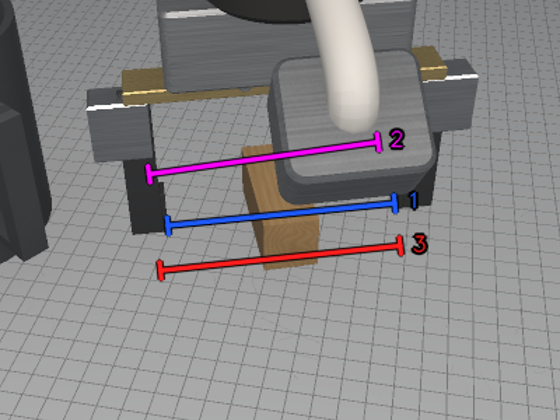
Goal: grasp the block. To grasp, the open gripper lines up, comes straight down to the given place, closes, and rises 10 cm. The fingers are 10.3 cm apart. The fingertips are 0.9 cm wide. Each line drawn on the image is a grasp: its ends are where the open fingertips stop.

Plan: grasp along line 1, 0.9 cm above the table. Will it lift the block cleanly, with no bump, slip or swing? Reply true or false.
true
